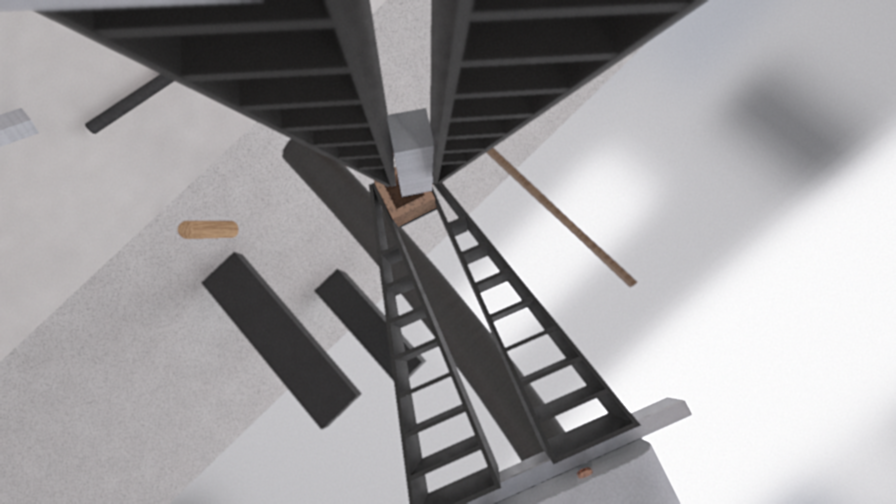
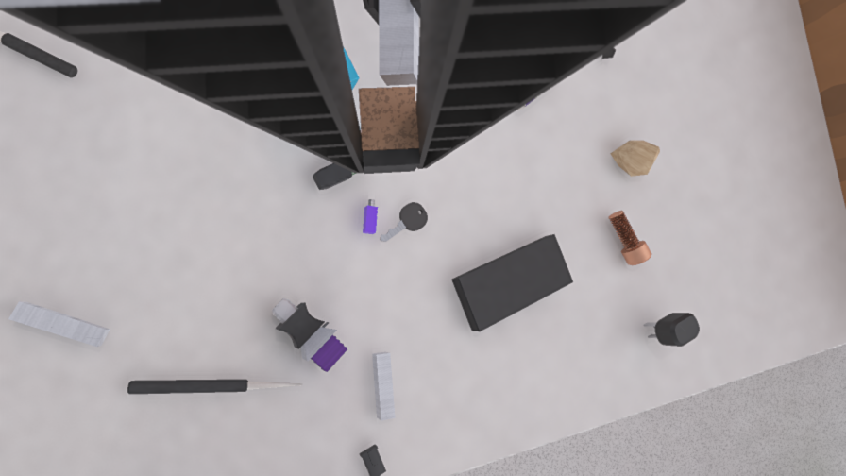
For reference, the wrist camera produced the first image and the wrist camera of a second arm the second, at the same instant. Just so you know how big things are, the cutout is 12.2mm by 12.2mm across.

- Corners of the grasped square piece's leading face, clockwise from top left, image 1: (396, 167), (425, 162), (431, 190), (402, 196)
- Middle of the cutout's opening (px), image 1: (403, 188)
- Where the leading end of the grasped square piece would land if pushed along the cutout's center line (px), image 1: (415, 182)
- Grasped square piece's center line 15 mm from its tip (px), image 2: (399, 33)
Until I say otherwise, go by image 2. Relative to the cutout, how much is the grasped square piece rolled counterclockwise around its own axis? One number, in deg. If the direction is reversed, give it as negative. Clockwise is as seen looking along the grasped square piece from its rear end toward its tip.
-15
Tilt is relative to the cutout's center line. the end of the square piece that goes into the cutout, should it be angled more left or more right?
right
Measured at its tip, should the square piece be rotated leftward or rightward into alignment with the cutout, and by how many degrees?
Rightward, 4°
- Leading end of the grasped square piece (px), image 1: (414, 179)
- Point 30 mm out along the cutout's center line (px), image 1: (394, 166)
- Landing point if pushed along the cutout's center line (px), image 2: (400, 95)
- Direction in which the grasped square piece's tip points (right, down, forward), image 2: [0.00, 1.00, 0.01]
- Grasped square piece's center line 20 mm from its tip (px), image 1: (412, 162)
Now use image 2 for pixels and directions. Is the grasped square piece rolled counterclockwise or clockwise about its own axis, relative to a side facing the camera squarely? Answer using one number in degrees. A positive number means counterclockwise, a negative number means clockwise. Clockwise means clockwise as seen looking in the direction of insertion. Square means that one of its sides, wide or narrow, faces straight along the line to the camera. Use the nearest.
-11
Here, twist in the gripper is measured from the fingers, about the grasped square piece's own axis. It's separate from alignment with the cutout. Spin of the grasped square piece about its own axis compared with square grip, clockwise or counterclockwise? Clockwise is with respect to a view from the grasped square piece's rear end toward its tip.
Counterclockwise
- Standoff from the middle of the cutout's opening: 5.0 mm
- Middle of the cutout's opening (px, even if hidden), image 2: (385, 95)
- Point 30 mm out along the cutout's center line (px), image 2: (379, 2)
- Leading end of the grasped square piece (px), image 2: (399, 79)
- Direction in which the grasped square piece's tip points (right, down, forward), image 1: [-0.05, 0.13, 0.99]
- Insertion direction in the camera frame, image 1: [0.01, 0.10, 1.00]
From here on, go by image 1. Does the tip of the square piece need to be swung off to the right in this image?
Yes.
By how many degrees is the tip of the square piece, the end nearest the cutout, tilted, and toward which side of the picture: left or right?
3° to the left
